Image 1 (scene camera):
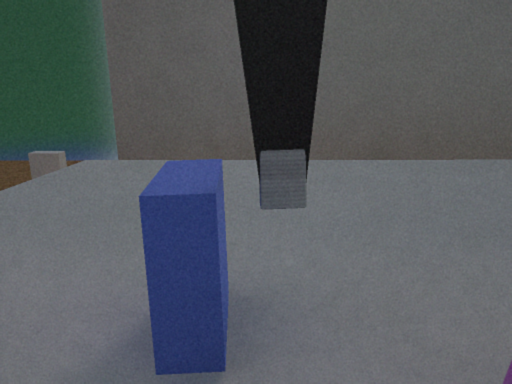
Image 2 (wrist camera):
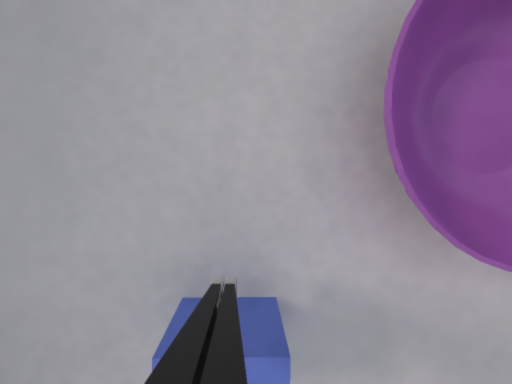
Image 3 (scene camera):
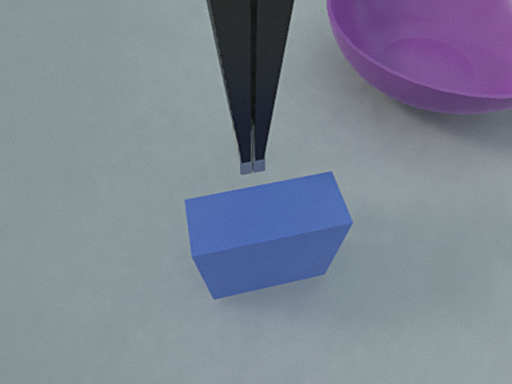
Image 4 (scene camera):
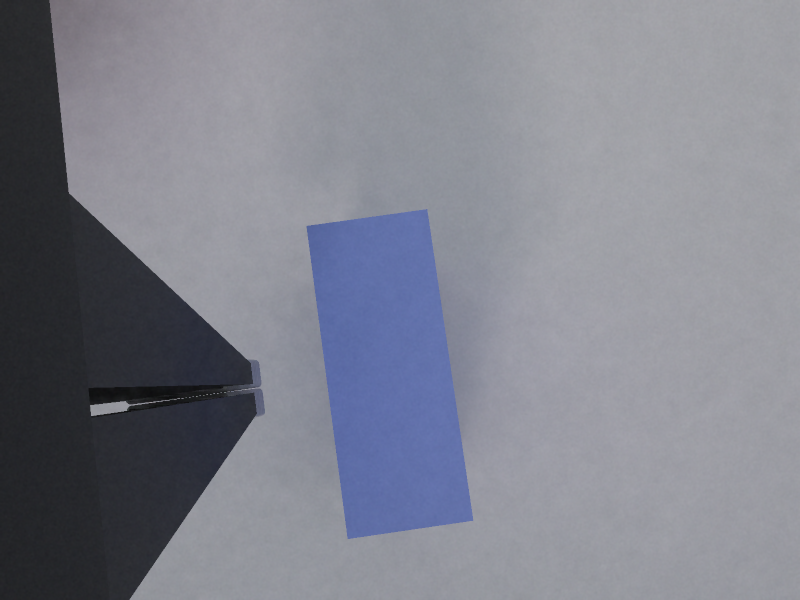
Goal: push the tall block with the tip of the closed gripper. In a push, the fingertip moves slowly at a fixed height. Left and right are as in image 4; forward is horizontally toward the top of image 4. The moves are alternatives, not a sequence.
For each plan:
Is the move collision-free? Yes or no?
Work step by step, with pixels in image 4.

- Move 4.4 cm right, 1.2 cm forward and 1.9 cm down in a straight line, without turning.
Path of the gripper's tip: (222, 392) to (418, 343)
Height above the table: 5.3 cm to 3.4 cm
After 1.6 cm, a finger hits the tall block at (322, 338).
Answer: No

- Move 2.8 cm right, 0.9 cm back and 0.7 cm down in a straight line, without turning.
Path of the gripper's tip: (222, 392) to (352, 433)
Height above the table: 5.3 cm to 4.6 cm
After 1.8 cm, a finger hits the tall block at (329, 384).
Answer: No
